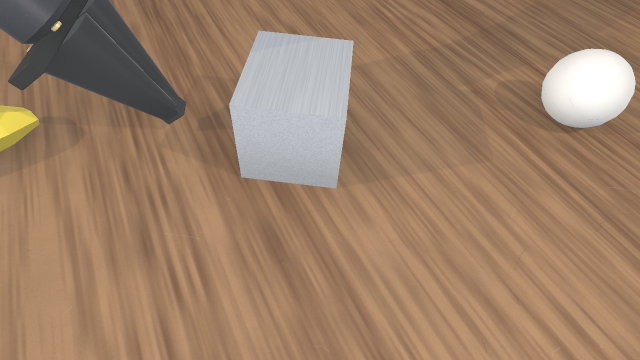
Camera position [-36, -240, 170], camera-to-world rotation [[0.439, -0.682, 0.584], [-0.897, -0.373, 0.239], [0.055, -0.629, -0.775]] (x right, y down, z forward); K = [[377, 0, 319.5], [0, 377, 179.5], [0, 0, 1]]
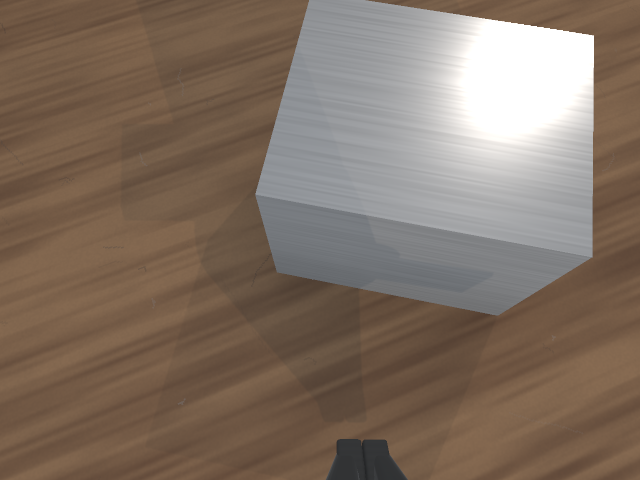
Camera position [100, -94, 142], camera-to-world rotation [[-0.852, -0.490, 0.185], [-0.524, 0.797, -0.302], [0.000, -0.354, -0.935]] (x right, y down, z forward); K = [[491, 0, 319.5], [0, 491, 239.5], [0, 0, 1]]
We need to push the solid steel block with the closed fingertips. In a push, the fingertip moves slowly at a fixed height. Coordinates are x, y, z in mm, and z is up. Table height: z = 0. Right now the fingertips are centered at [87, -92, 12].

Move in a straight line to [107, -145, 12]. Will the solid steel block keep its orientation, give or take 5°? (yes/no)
yes

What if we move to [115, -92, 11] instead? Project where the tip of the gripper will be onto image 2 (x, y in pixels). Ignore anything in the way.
[265, 398]

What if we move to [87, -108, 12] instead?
[391, 404]
